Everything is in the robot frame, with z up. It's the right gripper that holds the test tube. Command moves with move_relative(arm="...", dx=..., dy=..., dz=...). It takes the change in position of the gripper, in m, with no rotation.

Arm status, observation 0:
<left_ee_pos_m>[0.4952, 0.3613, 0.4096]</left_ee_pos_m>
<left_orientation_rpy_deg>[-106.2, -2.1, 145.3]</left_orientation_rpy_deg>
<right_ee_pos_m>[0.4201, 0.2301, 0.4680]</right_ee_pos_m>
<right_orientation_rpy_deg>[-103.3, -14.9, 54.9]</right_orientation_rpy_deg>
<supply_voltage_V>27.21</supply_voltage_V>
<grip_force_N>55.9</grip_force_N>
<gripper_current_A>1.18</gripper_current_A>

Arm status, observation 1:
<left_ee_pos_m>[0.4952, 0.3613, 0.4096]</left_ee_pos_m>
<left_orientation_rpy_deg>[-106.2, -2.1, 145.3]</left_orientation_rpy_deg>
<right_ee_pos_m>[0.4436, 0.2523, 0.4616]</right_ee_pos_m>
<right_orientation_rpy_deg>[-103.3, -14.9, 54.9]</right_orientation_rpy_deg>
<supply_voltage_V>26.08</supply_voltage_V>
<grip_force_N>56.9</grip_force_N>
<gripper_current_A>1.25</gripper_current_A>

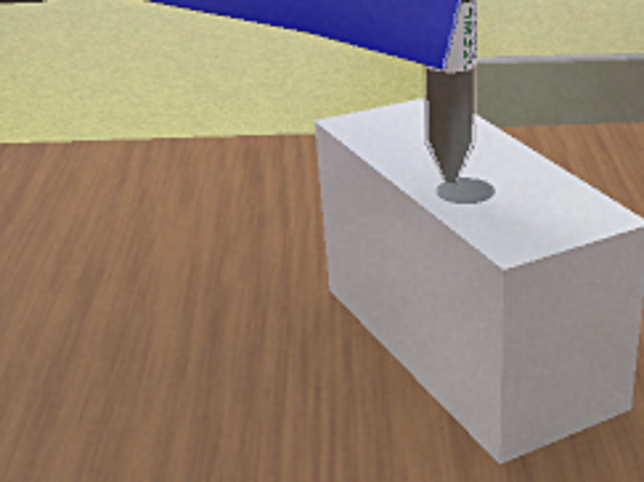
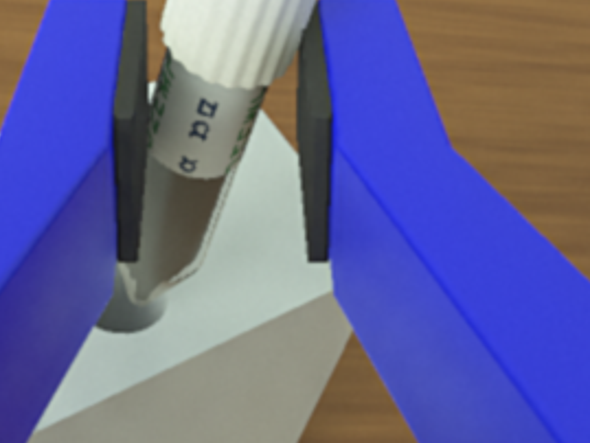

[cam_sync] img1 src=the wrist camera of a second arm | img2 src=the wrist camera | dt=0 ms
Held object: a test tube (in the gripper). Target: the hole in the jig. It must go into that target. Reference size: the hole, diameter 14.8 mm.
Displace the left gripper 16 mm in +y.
move_relative(arm="left", dx=0.0000, dy=0.0160, dz=0.0000)

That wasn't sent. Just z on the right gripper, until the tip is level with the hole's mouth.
move_relative(arm="right", dx=0.0000, dy=0.0000, dz=-0.0030)
